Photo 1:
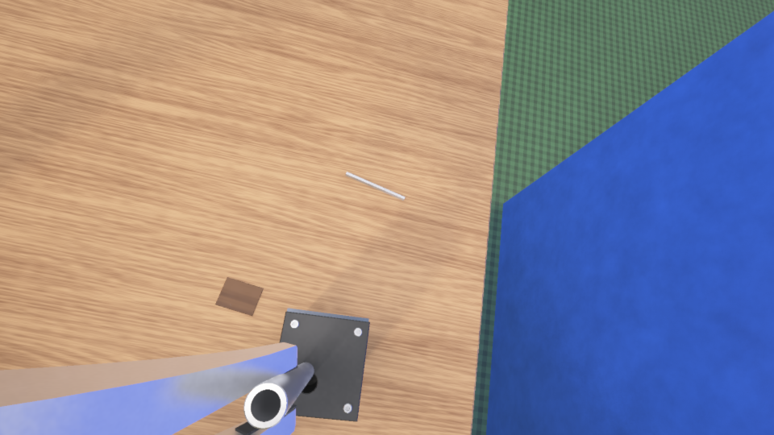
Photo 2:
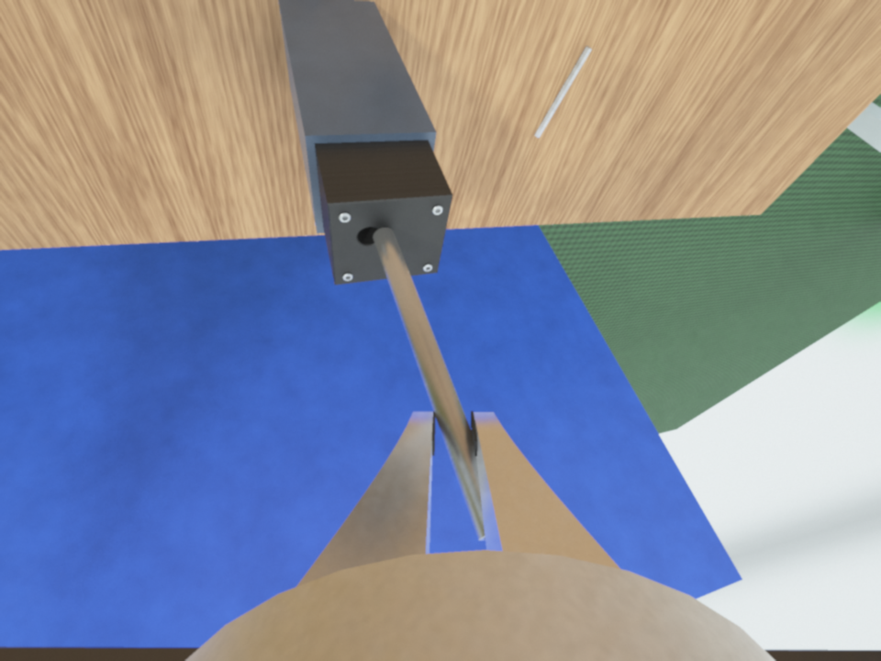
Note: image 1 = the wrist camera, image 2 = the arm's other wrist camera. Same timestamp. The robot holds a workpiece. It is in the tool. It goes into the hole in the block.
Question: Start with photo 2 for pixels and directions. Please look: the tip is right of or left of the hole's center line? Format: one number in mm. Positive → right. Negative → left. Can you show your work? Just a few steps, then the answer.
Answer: Tip at [383, 235], hole at [369, 236]
Gap along the axis ≈ 2.2 mm
Pushed straight in, it lands at [382, 231]
Its miss has a component of 13.9 px right
Scale that way ≈ 2.66 px/mm
Offset = 13.9 / 2.66 = 5.2 mm
Answer: 5.2

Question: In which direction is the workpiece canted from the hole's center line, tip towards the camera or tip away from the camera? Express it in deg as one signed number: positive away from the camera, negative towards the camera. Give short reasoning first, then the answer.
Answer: If it were straight, the workpiece would be seen about 45° from end-on
It's seen about 44° from end-on
Its tail end leans 45 - 44 = 1° towards the camera, so its tip points away from the camera
Answer: 1

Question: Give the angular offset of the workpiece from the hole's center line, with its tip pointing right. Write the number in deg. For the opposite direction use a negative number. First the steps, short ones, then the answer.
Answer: Tip at [383, 235]
50 mm back along its center line: [423, 342]
If it were straight, that would be at [416, 346]
The difference has a component of 7.4 px right
At about 3.19 px/mm, that's 7.4 / 3.19 = 2.3 mm
Its tail end leans asin(2.3 / 50) = 3° that way, so its tip points left
Answer: -3

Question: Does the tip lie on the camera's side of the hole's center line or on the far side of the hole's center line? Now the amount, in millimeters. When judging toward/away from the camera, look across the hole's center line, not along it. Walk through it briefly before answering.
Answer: Tip at [383, 235], hole at [369, 236]
Gap along the axis ≈ 2.2 mm
Pushed straight in, it lands at [382, 231]
Its miss has a component of 1.3 px towards the camera
Scale that way ≈ 1.96 px/mm
Offset = 1.3 / 1.96 = 0.7 mm
Answer: camera's side, 0.7 mm

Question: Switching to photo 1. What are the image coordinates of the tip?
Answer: [305, 371]

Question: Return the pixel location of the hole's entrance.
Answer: [307, 382]

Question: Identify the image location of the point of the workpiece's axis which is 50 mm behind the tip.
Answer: [295, 380]

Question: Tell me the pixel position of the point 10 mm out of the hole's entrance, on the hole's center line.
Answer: [306, 385]

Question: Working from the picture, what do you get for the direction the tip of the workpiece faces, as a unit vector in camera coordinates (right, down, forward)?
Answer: [-0.14, 0.34, 0.93]

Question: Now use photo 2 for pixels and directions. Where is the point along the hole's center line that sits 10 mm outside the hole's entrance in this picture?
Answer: [374, 255]

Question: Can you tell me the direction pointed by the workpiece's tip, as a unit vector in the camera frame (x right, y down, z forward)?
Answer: [-0.32, -0.79, 0.53]

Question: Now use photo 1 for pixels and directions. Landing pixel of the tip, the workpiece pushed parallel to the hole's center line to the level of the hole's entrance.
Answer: [305, 371]

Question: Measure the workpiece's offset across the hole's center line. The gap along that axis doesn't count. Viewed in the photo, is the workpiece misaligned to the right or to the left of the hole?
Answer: Left
